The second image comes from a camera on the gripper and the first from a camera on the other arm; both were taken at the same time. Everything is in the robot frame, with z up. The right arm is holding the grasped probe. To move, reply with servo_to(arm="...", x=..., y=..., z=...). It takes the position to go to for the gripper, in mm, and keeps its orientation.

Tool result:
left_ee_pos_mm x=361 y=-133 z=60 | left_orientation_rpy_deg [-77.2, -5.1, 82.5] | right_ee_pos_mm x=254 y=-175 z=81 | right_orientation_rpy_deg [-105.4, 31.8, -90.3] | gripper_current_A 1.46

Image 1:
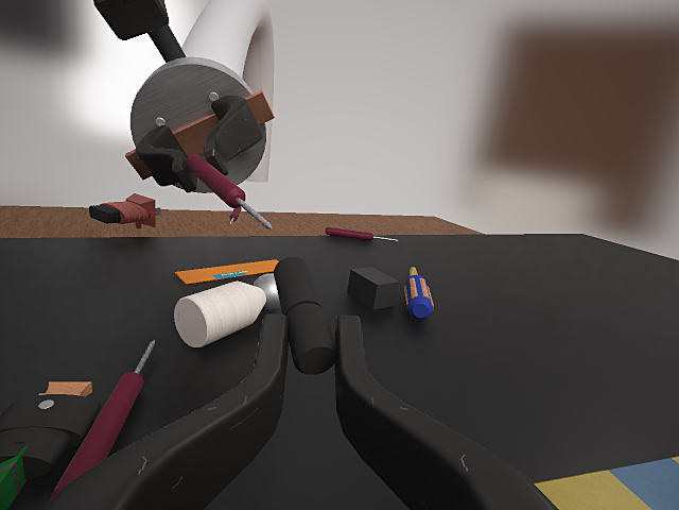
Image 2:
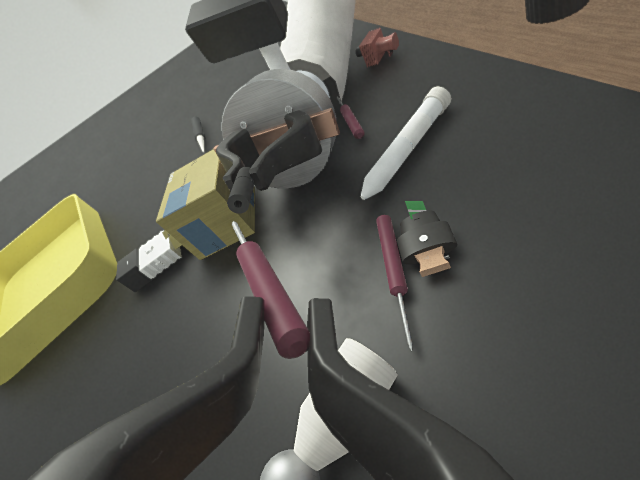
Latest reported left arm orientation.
[-77.2, -5.1, 82.5]
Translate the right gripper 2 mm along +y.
servo_to(arm="right", x=254, y=-173, z=81)
